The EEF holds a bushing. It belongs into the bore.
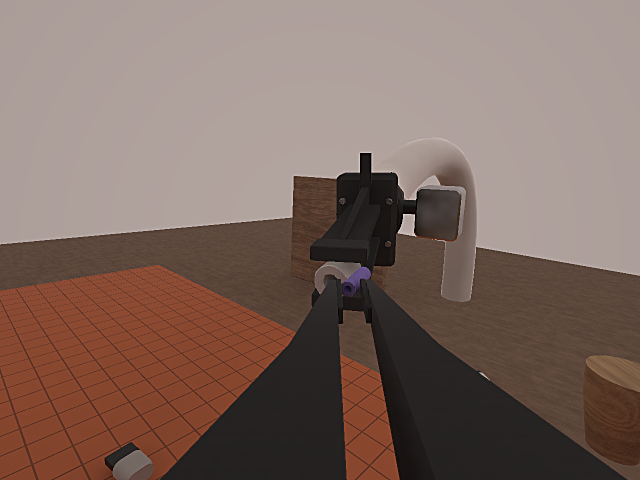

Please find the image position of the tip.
(363, 273)
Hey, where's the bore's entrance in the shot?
(330, 282)
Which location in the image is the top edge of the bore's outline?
(330, 275)
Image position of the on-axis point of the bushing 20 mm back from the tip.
(348, 288)
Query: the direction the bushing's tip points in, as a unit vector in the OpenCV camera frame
[0.40, -0.19, 0.90]
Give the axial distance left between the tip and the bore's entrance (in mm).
3.4 mm
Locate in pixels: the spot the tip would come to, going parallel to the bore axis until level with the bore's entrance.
(366, 271)
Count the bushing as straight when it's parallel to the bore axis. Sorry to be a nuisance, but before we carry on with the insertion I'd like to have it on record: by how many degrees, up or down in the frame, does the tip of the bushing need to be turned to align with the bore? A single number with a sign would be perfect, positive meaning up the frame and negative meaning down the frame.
+3°
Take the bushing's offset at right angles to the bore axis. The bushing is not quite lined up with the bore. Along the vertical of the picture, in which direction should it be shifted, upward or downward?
Downward
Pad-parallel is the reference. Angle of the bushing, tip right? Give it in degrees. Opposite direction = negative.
22
